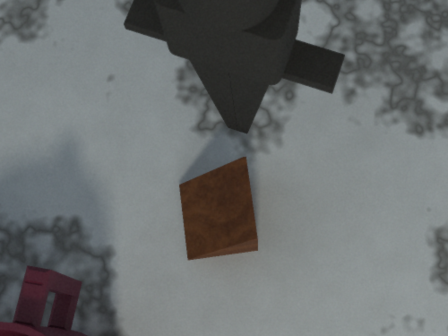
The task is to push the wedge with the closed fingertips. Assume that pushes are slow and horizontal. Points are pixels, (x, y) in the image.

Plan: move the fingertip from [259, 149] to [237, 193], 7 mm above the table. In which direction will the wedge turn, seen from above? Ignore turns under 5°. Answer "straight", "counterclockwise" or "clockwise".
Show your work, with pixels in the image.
In the image, it goes mostly down.
The center of mass is at [227, 211].
The push's line passes through the center of mass.
Pushing down, through the center of mass, slides it with almost no turn.
Answer: straight
